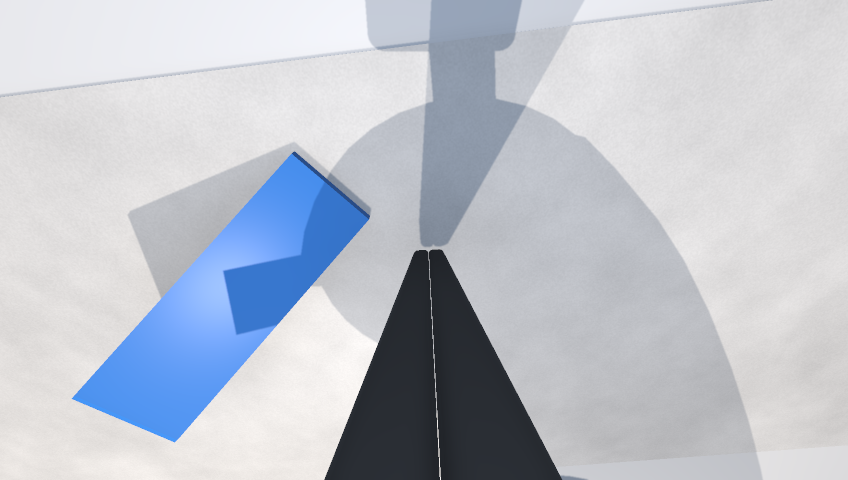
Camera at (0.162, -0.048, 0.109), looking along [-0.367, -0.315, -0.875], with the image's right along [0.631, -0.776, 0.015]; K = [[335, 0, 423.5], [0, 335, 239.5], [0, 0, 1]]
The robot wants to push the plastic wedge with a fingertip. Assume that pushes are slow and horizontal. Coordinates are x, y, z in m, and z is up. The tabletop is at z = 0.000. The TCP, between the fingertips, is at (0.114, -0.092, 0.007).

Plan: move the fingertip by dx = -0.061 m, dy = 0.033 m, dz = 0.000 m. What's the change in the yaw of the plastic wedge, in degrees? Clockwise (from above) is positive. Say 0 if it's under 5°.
0

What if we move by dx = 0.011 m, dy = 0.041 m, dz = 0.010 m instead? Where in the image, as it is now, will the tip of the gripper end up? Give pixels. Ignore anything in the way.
(341, 178)

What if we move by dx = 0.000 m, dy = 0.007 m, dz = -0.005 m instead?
(414, 243)

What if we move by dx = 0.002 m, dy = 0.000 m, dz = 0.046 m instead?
(439, 361)
